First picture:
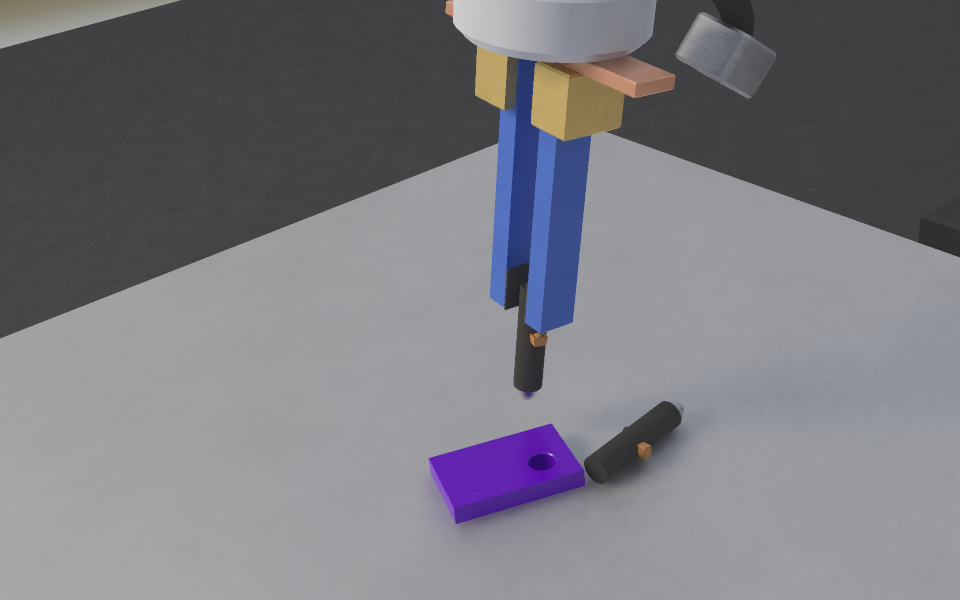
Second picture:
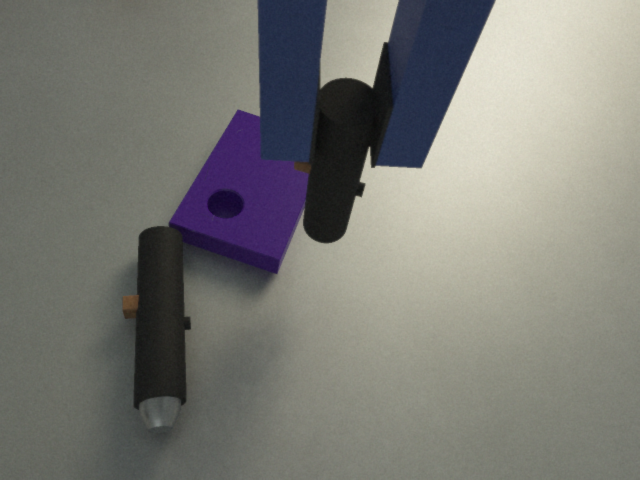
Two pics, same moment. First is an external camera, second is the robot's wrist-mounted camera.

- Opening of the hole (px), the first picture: (541, 461)
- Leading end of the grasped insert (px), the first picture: (526, 396)
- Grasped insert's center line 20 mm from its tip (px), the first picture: (529, 361)
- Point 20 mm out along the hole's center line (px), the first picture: (538, 426)
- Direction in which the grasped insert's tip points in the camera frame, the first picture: [-0.05, 0.87, 0.49]
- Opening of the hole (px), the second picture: (225, 203)
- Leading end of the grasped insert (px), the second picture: (323, 234)
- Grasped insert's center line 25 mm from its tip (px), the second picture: (331, 192)
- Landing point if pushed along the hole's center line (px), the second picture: (317, 252)
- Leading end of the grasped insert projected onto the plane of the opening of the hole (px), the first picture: (528, 414)

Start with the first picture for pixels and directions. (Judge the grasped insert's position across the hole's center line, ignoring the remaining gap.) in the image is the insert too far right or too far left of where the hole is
too far left

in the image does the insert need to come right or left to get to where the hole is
right

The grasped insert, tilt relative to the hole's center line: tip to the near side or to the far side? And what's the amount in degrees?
0°

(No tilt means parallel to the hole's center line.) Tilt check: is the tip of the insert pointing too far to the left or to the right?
left

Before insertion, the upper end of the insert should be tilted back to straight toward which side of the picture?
Left

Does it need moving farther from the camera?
No.

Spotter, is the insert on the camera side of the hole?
No

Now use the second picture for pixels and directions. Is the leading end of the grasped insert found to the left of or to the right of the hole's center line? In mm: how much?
34.0 mm right
